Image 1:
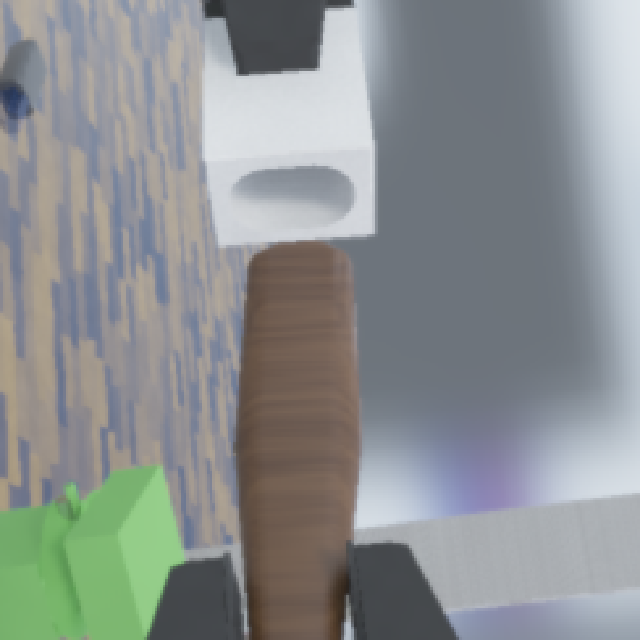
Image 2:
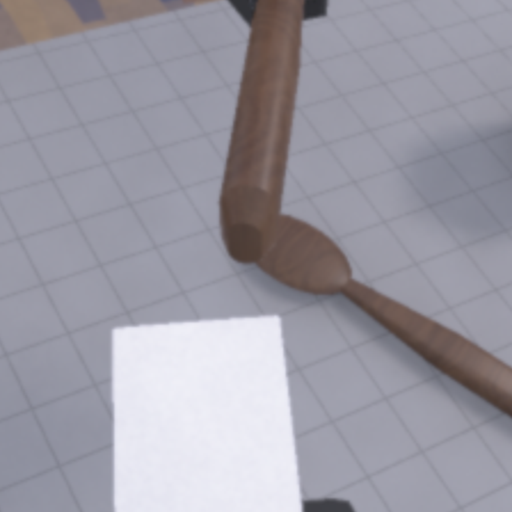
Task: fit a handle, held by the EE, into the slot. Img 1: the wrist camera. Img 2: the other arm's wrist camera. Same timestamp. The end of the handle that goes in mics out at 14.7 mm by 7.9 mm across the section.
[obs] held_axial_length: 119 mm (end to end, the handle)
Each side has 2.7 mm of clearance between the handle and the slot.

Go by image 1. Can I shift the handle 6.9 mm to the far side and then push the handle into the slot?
Not yet. Tilt the handle's tail end 2° right and 12° to the far side, pivoting on its leading end. Then make that move, and guide it straight in.
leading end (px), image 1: [299, 254]
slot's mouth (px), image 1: [292, 199]
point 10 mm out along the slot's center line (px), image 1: [294, 244]
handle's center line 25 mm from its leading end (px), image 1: [298, 368]
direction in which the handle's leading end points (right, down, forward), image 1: [0.02, -0.61, 0.79]
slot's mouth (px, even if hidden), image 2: [201, 373]
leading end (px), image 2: [244, 244]
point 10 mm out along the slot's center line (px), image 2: [197, 306]
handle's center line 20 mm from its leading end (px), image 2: [261, 136]
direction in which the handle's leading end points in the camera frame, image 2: [-0.14, 0.82, -0.55]
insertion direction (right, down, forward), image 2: [0.06, 0.84, -0.53]
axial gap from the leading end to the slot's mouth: 18.9 mm
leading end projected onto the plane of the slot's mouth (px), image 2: [256, 367]
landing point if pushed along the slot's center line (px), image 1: [293, 165]

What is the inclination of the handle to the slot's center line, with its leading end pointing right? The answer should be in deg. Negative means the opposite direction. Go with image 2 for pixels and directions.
-12

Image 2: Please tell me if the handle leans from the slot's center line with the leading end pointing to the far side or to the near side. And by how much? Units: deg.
2° to the near side

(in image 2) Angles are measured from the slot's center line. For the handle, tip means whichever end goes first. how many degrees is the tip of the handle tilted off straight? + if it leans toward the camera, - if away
+2°
